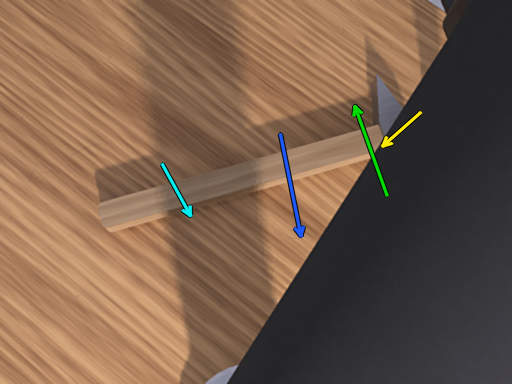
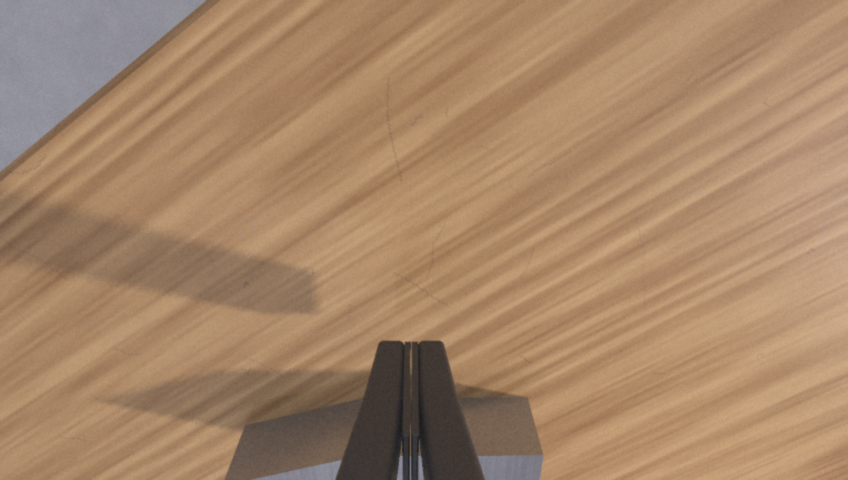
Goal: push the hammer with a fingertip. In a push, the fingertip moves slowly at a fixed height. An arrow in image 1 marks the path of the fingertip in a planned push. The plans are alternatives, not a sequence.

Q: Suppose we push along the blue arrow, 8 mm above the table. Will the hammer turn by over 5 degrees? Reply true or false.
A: true

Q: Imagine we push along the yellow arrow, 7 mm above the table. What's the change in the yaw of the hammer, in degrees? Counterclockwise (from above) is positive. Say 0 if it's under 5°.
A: 0

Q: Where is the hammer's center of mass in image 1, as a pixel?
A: (374, 144)
